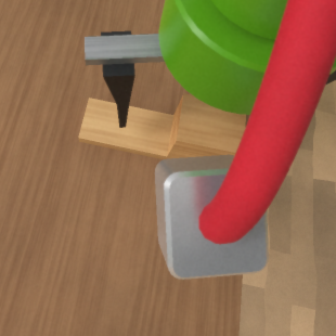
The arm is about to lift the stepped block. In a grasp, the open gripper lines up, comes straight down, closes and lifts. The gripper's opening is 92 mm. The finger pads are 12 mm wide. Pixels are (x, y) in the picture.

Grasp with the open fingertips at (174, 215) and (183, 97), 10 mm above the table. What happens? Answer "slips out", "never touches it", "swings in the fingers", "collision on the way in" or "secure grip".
secure grip
